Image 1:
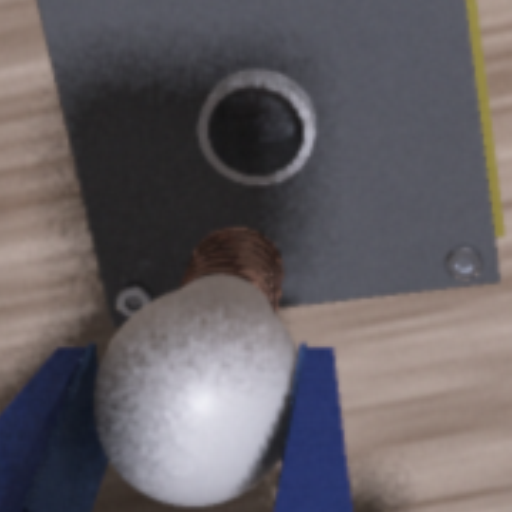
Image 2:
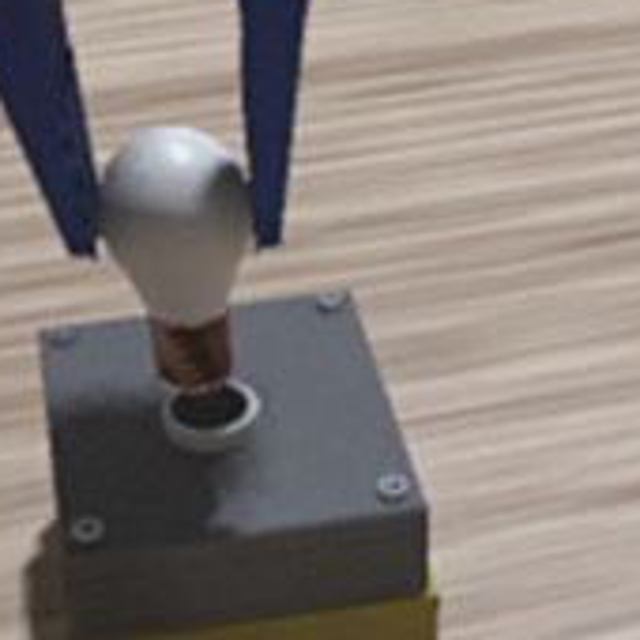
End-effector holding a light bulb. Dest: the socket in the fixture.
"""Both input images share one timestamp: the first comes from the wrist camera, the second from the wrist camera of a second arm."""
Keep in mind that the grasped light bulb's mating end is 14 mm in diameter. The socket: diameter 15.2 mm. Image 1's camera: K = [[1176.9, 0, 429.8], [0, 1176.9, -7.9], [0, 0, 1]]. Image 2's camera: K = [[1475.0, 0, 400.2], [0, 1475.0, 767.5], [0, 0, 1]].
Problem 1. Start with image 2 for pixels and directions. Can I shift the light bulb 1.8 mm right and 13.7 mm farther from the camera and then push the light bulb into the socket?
Yes. It's already straight, so go ahead.
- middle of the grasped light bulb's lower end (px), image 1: [237, 267]
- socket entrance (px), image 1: [255, 132]
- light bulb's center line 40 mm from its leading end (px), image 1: [184, 450]
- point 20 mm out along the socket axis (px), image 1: [235, 187]
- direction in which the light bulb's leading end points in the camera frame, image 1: [-0.01, -0.29, 0.96]
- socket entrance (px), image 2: [209, 406]
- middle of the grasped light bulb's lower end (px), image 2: [195, 370]
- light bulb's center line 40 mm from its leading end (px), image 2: [168, 150]
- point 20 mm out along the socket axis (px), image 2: [198, 312]
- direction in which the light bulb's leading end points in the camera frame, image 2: [0.00, 0.64, 0.77]
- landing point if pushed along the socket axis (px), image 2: [206, 451]
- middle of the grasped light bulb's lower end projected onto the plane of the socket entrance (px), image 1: [254, 212]
